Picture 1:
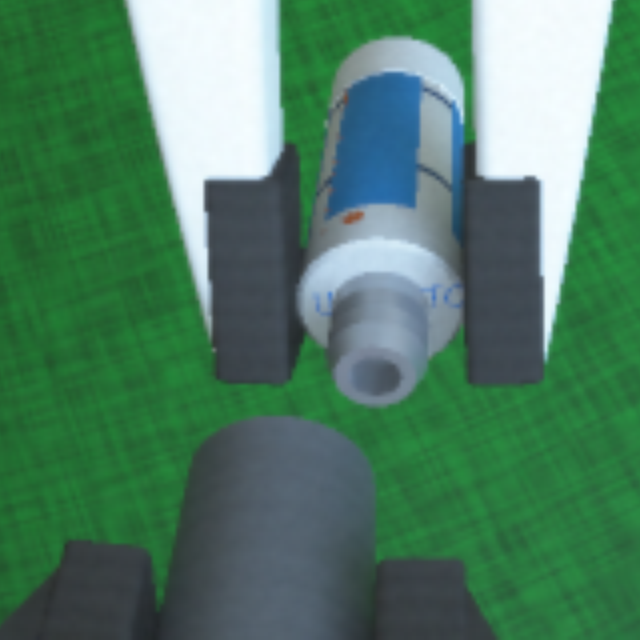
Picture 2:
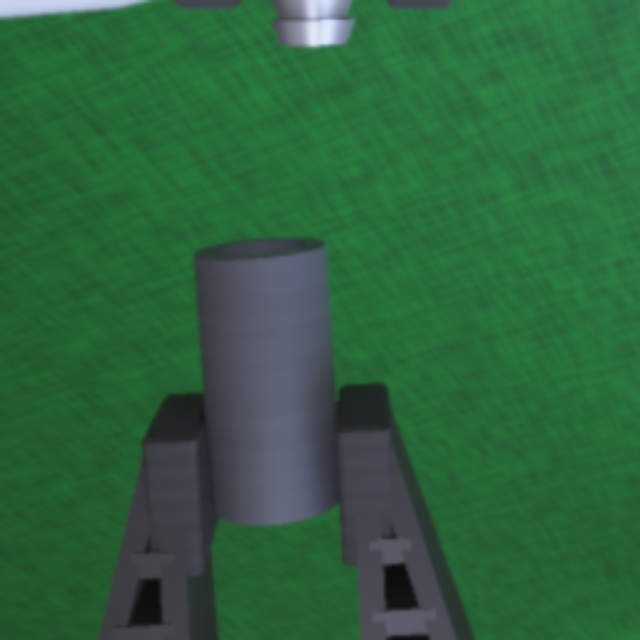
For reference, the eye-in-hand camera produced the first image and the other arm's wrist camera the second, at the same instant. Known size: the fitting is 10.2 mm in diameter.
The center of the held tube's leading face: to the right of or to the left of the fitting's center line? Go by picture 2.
Left
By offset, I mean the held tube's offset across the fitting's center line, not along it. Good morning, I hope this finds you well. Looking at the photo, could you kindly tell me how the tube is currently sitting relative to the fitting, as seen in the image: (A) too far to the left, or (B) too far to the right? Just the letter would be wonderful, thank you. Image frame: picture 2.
A
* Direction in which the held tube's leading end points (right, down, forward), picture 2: [-0.07, -1.00, -0.02]
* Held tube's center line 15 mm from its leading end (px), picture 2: (268, 376)
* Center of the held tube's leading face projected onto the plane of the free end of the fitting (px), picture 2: (254, 47)
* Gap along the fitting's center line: 22.9 mm
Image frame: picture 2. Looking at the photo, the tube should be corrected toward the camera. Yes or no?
No
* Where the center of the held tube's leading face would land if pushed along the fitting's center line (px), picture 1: (307, 327)
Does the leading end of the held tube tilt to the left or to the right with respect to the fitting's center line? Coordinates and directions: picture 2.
Left
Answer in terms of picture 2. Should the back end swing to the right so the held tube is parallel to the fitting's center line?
No
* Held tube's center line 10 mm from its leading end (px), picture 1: (274, 557)
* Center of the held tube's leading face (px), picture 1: (281, 481)
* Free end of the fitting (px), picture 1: (375, 376)
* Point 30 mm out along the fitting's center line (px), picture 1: (356, 591)
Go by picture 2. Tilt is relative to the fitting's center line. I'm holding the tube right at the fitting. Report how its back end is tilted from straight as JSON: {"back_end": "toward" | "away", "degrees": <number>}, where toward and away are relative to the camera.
{"back_end": "toward", "degrees": 5}
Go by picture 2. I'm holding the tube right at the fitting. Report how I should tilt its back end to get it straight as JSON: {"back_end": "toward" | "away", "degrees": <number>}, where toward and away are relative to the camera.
{"back_end": "away", "degrees": 5}
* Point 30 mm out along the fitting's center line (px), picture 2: (318, 293)
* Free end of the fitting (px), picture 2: (313, 43)
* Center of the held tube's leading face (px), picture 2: (259, 246)
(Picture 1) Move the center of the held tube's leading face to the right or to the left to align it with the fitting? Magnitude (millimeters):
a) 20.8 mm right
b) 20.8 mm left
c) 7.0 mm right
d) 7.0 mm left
c
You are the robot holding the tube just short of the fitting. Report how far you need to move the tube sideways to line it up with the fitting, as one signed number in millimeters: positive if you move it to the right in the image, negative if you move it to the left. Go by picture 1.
+7.0 mm
